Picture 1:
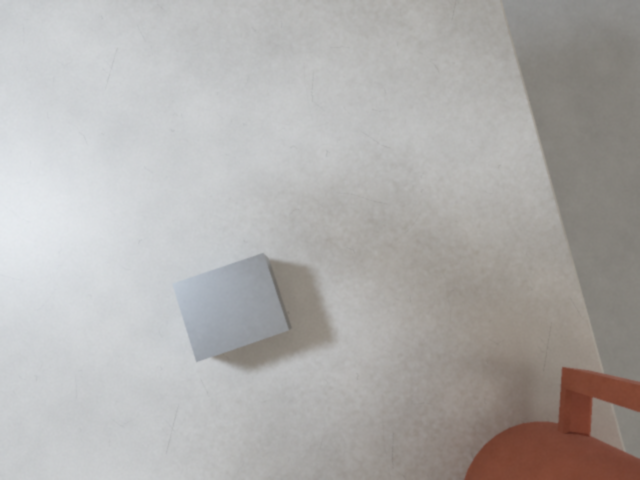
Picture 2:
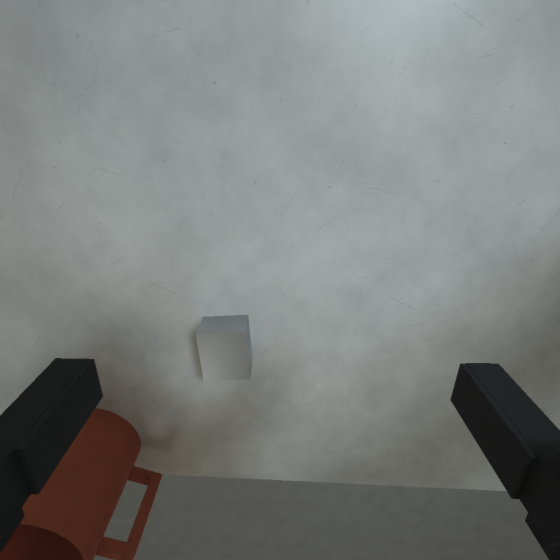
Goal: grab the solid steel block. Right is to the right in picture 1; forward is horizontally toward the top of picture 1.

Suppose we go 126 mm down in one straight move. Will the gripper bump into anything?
No.
